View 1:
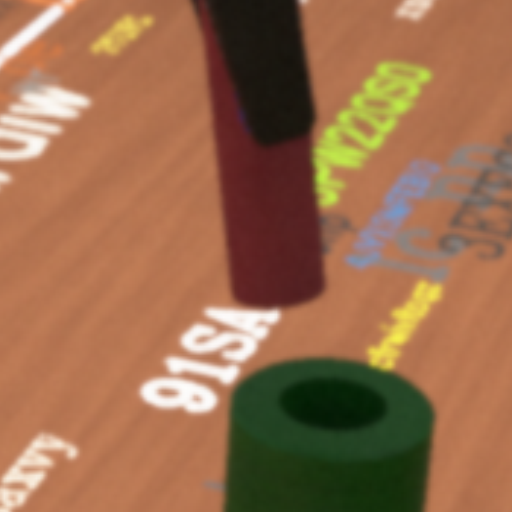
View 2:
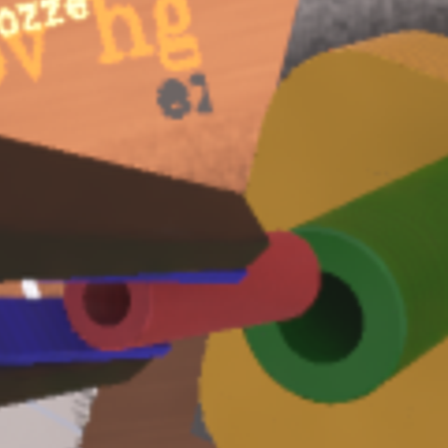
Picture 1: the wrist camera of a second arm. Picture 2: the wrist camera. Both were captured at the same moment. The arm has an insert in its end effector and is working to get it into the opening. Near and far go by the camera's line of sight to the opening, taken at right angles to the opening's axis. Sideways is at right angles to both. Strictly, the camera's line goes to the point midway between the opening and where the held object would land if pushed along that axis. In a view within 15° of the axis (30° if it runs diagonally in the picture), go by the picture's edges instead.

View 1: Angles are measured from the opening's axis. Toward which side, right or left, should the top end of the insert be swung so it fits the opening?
right
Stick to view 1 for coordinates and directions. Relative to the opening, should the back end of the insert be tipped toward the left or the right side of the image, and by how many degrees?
Toward the right side, 9 degrees
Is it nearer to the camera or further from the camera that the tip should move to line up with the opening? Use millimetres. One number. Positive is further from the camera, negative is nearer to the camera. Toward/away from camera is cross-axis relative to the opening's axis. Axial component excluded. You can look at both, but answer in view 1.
-3.0
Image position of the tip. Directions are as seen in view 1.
[278, 289]
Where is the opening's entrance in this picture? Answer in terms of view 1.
[333, 403]
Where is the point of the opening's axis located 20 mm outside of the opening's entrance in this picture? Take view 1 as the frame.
[353, 173]
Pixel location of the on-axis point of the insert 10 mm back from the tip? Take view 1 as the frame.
[266, 170]
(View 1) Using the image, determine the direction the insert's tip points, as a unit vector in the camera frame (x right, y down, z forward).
[0.05, 0.88, 0.48]
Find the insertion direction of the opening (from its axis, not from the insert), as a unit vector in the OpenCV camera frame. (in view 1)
[-0.10, 0.85, 0.52]
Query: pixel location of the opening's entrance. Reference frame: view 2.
[319, 317]
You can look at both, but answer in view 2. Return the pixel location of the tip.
[279, 274]
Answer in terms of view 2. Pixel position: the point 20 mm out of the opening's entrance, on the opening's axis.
[213, 379]
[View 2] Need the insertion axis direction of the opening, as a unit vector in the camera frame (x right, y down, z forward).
[0.35, -0.23, 0.91]
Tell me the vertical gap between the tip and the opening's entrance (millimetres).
8.2 mm
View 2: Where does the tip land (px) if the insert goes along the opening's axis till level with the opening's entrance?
[320, 253]
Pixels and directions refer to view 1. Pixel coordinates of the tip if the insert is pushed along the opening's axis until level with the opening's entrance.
[272, 380]
